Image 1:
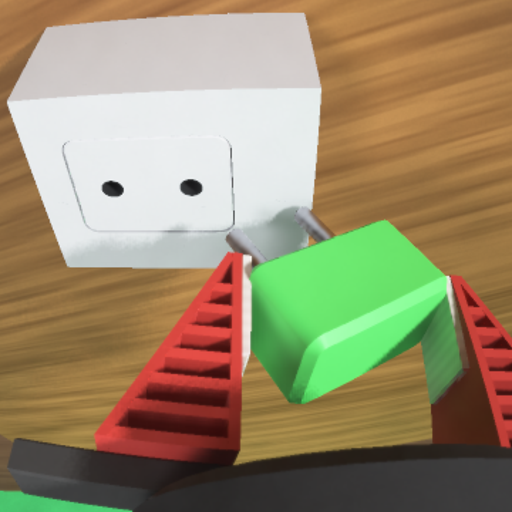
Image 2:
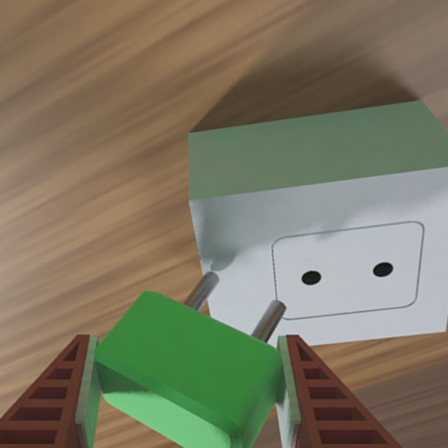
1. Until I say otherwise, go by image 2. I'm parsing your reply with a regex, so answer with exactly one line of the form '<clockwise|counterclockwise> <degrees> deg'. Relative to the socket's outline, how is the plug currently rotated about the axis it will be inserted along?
clockwise 9 deg
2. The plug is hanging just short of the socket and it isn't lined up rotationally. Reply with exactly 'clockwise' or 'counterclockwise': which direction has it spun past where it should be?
clockwise
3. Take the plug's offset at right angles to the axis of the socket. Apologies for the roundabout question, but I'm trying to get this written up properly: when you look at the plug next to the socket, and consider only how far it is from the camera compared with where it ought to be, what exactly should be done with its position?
Move it farther from the camera
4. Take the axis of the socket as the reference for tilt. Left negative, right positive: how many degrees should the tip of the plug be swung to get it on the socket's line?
-32°
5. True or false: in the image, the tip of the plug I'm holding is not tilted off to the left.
True
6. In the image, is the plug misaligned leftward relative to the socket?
Yes
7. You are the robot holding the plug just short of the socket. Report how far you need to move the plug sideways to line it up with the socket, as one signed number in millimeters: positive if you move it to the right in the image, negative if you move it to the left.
+27 mm
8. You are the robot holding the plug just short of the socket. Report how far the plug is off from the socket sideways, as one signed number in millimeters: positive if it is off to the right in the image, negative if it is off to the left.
-27 mm
